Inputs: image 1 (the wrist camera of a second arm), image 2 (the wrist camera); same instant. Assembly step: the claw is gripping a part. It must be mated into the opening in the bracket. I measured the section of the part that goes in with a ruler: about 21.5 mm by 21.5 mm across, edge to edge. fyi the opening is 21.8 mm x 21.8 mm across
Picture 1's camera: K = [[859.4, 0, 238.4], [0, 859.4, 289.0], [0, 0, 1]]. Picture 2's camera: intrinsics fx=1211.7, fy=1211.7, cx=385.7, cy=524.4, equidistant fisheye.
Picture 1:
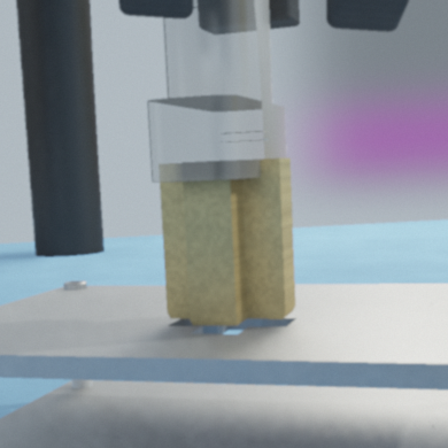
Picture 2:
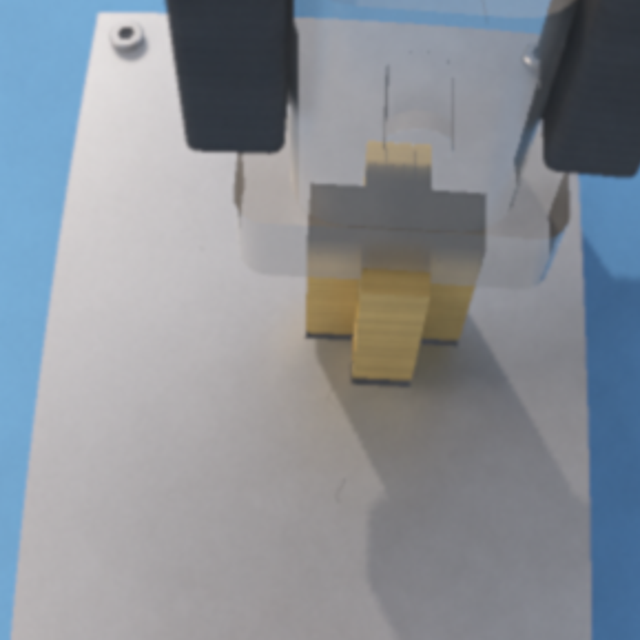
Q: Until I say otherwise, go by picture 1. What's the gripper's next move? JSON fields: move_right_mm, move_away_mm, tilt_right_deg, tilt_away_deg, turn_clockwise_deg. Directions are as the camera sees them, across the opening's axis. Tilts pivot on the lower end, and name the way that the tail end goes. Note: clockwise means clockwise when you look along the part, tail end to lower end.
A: {"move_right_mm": 0.0, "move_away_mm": 0.0, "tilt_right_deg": 0, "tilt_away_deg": 0, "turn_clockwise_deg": 0}

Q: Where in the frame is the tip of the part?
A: [232, 314]

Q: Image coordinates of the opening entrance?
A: [232, 322]

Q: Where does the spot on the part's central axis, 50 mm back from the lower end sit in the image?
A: [218, 25]

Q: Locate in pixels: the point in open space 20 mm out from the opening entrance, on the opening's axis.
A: [227, 209]

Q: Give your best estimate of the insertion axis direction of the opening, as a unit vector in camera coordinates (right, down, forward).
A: [0.04, 0.99, 0.14]

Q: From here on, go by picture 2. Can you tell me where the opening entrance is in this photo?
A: [382, 315]

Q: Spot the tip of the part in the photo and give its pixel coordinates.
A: [383, 311]

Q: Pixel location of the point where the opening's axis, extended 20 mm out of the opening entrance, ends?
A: [392, 249]

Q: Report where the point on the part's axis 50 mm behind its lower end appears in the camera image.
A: [413, 109]

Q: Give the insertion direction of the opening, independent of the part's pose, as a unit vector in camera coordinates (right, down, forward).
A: [-0.07, 0.26, 0.96]

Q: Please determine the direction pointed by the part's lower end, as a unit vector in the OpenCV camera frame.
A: [-0.07, 0.26, 0.96]

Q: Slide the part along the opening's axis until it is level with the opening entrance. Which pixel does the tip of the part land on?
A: [382, 315]

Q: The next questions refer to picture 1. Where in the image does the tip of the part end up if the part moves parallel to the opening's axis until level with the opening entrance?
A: [232, 322]

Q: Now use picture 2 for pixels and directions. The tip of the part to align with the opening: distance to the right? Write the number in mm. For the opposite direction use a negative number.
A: 0.0
